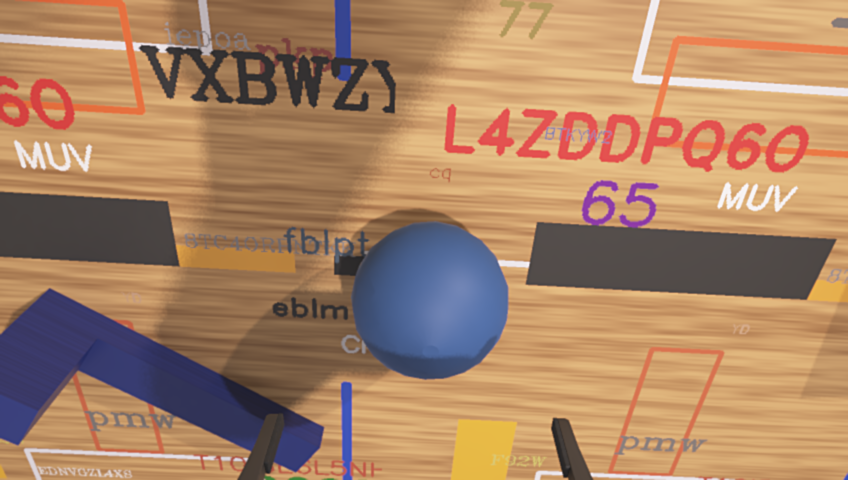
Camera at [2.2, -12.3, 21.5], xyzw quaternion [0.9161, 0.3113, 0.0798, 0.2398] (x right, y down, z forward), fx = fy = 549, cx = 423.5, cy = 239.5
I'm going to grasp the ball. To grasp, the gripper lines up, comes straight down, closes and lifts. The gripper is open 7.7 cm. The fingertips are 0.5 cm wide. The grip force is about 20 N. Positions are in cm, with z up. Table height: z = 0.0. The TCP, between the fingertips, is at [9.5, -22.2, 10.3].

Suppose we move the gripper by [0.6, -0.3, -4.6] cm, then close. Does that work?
No.
